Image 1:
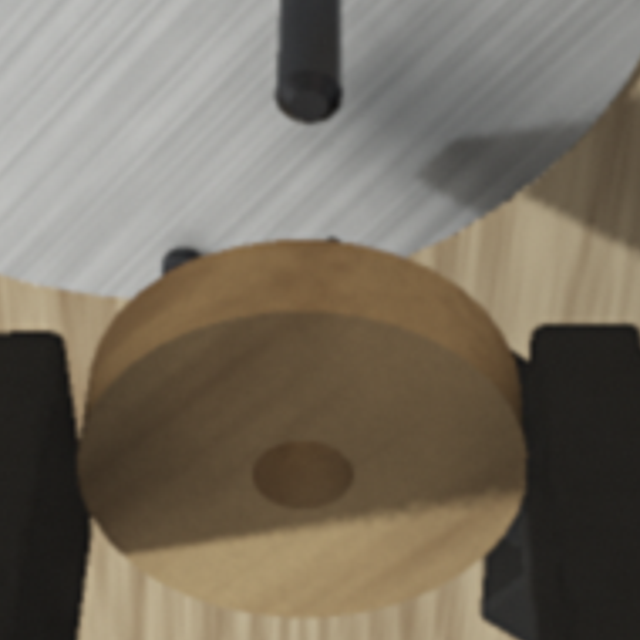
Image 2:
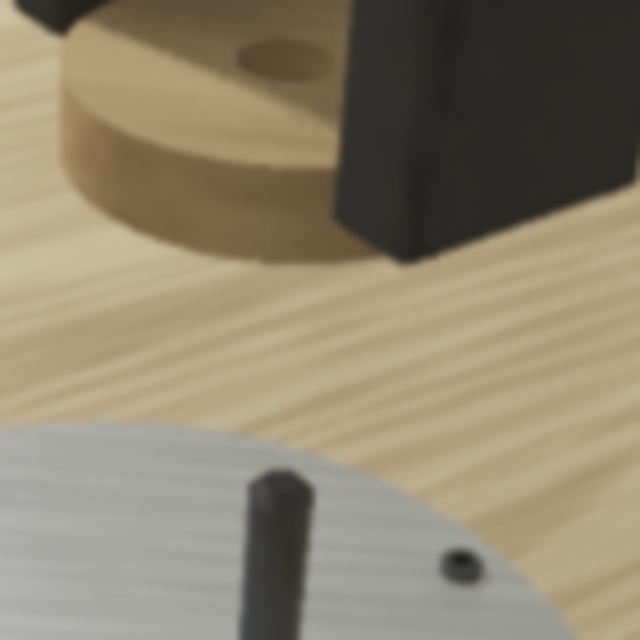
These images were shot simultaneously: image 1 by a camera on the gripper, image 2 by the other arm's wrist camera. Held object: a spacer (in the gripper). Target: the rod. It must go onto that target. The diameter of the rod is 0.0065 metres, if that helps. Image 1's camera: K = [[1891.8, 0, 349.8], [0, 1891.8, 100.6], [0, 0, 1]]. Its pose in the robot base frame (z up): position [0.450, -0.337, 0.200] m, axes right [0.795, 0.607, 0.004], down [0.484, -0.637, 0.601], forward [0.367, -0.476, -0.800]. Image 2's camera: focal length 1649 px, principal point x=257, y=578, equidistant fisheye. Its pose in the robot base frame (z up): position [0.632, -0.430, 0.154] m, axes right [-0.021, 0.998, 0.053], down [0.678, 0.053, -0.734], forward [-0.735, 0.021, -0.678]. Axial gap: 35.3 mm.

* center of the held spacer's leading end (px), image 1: x=304, y=398
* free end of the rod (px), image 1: x=308, y=106
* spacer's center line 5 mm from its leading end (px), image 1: x=303, y=444
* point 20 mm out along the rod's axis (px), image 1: x=305, y=245
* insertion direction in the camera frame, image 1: [0.00, -0.60, 0.80]
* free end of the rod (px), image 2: x=282, y=479
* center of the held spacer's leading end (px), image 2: x=279, y=152
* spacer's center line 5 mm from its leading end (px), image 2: x=283, y=96
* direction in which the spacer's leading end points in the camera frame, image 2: [-0.05, 0.73, 0.68]
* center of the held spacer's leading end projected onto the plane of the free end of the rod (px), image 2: x=256, y=491
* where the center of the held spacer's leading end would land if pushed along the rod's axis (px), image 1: x=310, y=132

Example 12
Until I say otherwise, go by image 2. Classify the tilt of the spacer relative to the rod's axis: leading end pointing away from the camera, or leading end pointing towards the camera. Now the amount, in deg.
0°

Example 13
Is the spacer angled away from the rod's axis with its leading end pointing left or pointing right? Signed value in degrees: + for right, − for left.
0

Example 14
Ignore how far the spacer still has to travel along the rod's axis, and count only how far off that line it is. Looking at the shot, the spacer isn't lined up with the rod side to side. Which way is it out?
Left

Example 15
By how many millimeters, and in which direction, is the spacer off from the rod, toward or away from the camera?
2 mm toward the camera
